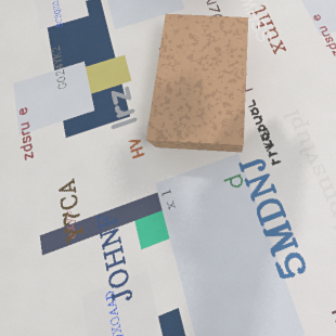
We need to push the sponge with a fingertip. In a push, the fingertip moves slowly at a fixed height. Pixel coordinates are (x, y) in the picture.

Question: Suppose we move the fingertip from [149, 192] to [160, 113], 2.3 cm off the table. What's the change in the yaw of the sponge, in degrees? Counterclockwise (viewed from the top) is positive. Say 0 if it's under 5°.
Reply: -12

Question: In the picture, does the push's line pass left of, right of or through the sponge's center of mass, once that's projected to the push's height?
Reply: Left of it

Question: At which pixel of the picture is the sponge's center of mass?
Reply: [202, 81]

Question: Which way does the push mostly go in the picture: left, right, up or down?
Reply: up
